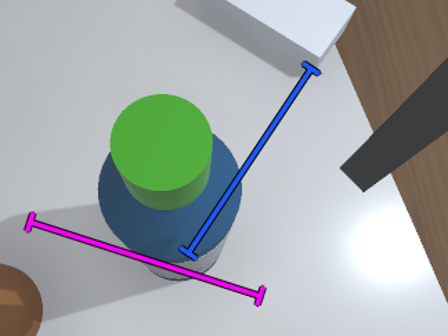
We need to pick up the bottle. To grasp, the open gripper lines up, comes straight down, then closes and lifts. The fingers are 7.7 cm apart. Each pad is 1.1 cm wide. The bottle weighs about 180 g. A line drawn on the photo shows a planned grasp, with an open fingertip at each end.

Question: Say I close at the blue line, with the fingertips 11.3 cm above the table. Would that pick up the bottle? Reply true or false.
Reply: false
